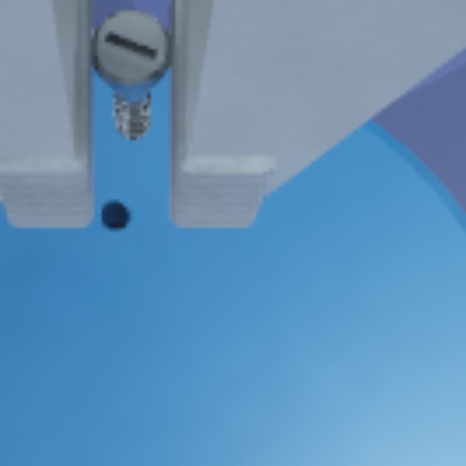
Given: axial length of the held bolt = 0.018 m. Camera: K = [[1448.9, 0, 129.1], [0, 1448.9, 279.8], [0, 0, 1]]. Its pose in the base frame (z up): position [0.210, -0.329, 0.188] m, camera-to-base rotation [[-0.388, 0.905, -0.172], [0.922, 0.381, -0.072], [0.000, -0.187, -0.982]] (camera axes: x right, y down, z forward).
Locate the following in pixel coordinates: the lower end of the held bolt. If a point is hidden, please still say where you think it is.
(132, 123)
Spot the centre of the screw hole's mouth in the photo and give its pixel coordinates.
(115, 215)
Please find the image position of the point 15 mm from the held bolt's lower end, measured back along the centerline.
(131, 61)
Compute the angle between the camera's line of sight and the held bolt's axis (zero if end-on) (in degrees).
18°
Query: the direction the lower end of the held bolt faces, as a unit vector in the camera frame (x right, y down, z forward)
[0.01, 0.20, 0.98]
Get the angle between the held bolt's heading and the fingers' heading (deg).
1°
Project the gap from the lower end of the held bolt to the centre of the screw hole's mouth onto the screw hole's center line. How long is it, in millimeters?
Unclear when looking along the axis: about 38 to 55 mm. A side view would settle it.
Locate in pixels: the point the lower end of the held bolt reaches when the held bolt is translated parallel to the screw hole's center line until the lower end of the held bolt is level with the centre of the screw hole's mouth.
(132, 228)
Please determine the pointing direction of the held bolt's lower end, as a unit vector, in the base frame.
[0.01, 0.01, -1.00]
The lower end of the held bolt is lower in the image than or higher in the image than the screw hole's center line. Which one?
lower
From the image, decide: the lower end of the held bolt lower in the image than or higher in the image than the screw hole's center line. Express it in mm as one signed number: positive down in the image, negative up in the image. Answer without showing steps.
+1.5
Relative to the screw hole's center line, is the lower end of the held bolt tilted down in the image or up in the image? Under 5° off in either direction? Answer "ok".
ok
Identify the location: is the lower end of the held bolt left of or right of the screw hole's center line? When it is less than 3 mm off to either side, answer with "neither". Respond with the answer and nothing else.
neither
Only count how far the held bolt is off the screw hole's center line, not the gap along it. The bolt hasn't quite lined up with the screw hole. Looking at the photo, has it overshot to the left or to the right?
It has overshot to the right.
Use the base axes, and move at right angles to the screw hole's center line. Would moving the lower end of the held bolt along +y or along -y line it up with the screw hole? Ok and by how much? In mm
-y, 2.3 mm
